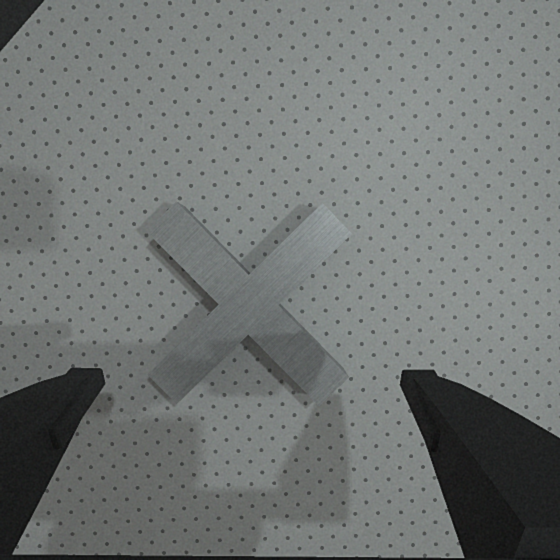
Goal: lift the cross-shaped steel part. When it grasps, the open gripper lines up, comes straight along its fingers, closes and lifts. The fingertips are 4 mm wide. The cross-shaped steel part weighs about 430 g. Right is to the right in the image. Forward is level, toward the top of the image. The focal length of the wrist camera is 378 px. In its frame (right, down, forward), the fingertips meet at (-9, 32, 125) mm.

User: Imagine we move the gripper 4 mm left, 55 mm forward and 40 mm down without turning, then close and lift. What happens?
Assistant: The fingers miss it, and close on air.

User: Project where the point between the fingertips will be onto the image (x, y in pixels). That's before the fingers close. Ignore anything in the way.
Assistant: (250, 223)

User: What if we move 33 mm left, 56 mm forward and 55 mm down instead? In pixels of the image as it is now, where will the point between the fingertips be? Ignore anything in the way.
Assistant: (190, 224)

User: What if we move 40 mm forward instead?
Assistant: (251, 256)

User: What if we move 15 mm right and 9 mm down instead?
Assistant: (296, 370)
